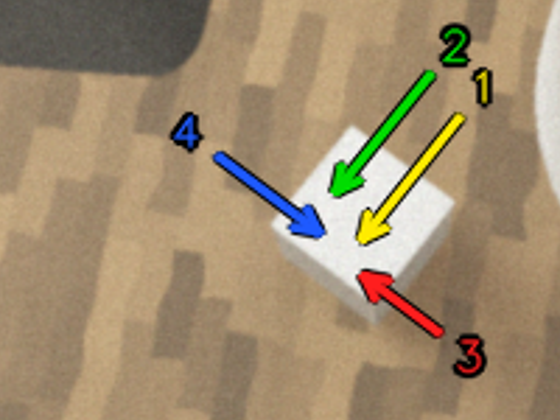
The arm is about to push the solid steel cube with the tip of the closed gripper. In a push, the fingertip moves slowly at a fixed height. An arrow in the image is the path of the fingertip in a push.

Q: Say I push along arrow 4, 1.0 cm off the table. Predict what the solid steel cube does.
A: It slides, and turns counterclockwise by about 25° (seen from above).
